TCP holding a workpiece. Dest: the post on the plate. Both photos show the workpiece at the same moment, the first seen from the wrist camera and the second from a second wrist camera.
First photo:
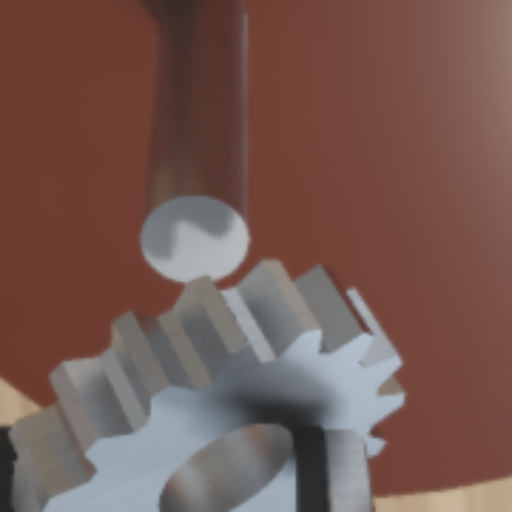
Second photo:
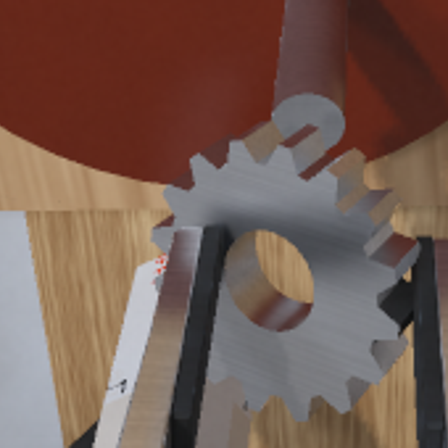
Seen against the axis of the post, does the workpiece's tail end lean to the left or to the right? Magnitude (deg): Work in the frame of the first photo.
27 degrees right

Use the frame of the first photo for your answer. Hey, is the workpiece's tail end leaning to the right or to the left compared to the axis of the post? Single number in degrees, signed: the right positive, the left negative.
27

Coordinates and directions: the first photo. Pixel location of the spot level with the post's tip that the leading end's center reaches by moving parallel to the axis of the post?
[194, 229]

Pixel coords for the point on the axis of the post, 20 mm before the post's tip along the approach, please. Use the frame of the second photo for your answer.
[301, 213]

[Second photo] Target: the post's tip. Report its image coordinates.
[308, 124]

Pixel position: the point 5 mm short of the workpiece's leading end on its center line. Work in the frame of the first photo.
[211, 445]

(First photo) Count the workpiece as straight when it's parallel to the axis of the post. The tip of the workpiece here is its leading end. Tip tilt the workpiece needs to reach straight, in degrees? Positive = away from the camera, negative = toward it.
+15°

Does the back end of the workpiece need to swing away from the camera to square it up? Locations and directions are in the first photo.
No

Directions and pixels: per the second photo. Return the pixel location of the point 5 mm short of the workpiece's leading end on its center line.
[280, 270]

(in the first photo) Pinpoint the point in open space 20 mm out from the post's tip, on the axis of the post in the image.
[190, 366]

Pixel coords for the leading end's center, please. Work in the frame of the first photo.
[188, 402]

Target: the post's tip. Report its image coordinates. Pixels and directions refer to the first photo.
[194, 240]

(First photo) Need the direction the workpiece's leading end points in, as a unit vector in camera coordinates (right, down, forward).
[-0.45, -0.57, 0.69]

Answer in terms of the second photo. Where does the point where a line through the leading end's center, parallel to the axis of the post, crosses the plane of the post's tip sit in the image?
[307, 131]

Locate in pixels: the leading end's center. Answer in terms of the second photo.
[298, 254]

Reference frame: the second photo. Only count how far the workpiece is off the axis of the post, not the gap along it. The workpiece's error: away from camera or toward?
Away from the camera.
